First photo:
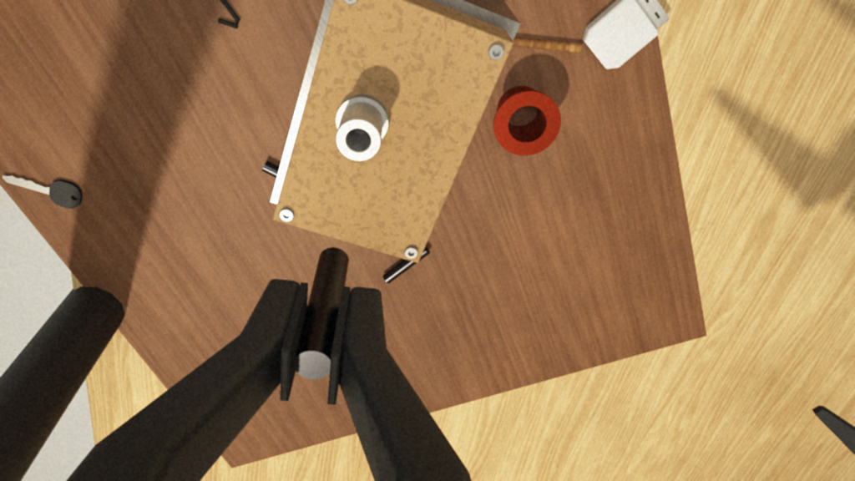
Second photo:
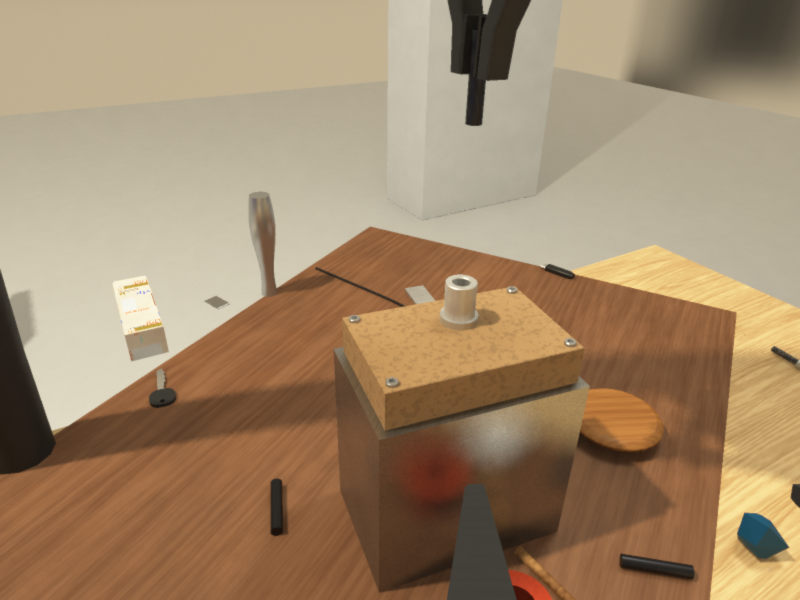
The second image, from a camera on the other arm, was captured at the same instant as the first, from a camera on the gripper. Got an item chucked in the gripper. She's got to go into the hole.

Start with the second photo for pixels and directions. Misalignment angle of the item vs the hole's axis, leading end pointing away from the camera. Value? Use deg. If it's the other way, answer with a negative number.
0.1

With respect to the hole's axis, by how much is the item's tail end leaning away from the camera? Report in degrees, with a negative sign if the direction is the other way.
-0.1
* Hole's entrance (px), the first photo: [358, 140]
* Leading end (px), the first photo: [333, 259]
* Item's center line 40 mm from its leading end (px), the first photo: [313, 363]
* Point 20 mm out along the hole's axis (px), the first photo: [354, 161]
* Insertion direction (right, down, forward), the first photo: [-0.03, -0.51, 0.86]
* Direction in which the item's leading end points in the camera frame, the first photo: [-0.03, -0.51, 0.86]
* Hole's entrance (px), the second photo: [461, 281]
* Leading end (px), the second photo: [473, 123]
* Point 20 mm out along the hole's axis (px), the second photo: [464, 248]
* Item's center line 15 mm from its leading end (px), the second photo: [476, 90]
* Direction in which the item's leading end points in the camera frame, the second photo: [-0.02, 0.86, 0.50]
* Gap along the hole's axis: 84 mm
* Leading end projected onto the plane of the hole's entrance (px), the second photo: [461, 281]
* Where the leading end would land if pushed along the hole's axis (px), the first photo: [358, 141]
